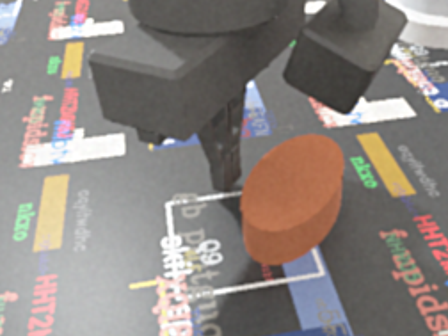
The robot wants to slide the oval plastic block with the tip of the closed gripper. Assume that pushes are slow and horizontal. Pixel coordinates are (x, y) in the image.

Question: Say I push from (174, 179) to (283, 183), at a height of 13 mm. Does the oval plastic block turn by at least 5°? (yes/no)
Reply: yes
